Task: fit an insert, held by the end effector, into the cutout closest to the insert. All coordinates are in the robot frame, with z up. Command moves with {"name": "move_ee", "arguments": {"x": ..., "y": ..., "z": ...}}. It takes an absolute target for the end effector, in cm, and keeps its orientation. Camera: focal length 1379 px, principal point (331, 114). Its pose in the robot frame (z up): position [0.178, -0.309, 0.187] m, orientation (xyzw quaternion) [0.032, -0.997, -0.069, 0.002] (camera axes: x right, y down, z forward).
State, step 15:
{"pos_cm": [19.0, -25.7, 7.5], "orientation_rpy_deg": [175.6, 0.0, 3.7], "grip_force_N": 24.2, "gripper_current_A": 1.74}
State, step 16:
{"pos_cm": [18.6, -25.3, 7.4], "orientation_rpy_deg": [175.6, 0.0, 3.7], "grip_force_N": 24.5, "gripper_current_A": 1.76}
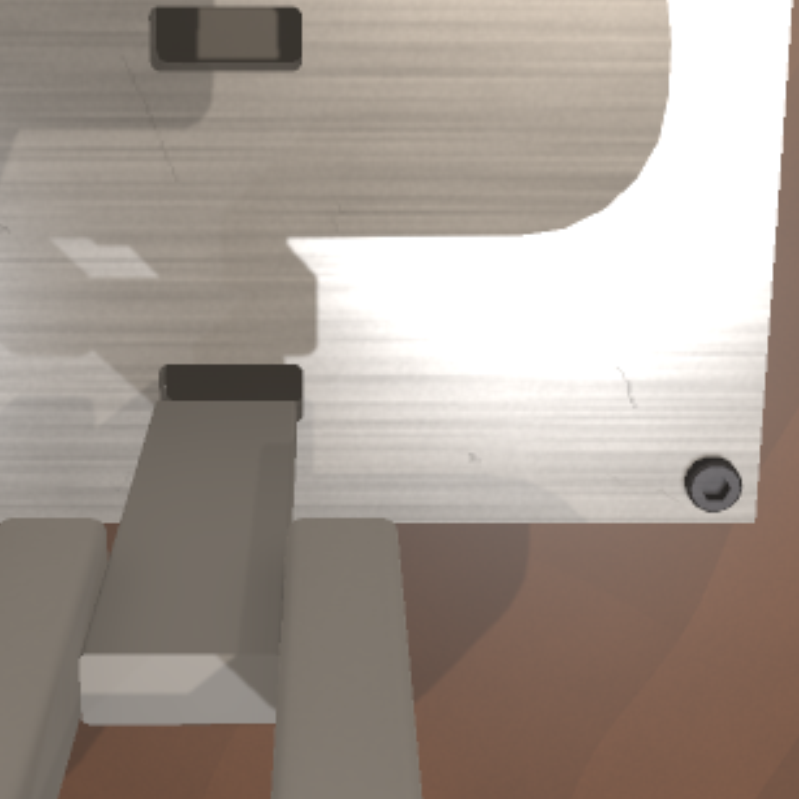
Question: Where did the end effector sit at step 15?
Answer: [19.0, -25.7, 7.5]
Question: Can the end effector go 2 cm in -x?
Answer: {"name": "move_ee", "arguments": {"x": 16.6, "y": -25.3, "z": 7.4}}
